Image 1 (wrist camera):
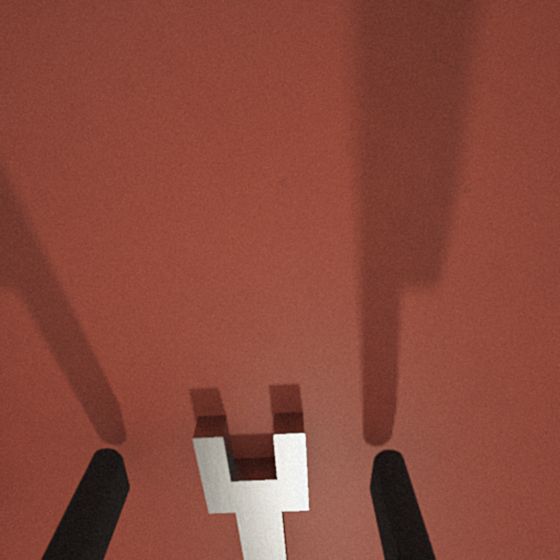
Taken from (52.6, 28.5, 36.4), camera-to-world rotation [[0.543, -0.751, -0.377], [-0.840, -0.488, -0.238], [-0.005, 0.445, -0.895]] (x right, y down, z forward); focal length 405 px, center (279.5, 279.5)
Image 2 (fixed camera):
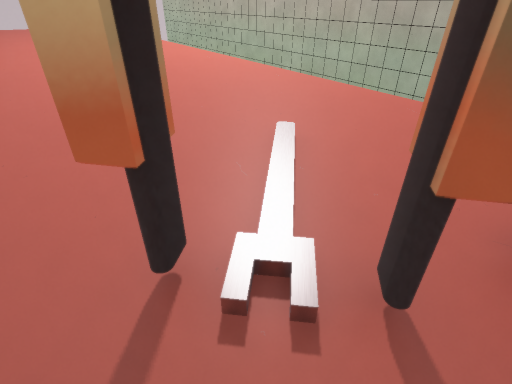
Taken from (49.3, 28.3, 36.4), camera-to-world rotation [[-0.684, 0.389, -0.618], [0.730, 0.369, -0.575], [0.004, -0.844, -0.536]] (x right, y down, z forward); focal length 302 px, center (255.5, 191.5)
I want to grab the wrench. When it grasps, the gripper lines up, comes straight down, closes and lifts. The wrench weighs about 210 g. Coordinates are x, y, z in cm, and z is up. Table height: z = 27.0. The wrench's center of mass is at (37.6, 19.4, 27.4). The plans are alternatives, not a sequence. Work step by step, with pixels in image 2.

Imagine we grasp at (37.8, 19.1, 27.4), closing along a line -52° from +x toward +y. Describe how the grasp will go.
Open fingertips: (210, 184) and (342, 190)
Their height above the table: 0.4 cm
Way in: clear.
The fingers overlap it by 0.5 cm from their tips.
Width at the pads: 1.4 cm
Once gripped, the pads press on it head-on.
Weight: about 210 g
Center of mass: (279, 187), 0.0 cm horizontally from the middle of where it's gripped
The pads can hold that.
Answer: It's held firmly, and lifts cleanly.

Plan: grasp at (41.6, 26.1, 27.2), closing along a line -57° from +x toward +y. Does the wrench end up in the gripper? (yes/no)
Open fingertips: (251, 284) and (465, 316)
Their height above the table: 0.2 cm
Way in: a finger hits the wrench at (247, 254).
Answer: no

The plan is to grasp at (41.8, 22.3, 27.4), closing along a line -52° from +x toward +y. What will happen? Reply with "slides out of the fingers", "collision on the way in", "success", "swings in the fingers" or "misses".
Open fingertips: (184, 245) and (359, 255)
Their height above the table: 0.4 cm
Way in: clear.
The fingers overlap it by 0.5 cm from their tips.
Width at the pads: 3.2 cm
Once gripped, the pads press on it head-on.
Weight: about 210 g
Center of mass: (279, 187), 5.1 cm horizontally from the middle of where it's gripped
The pads can hold that.
Answer: success
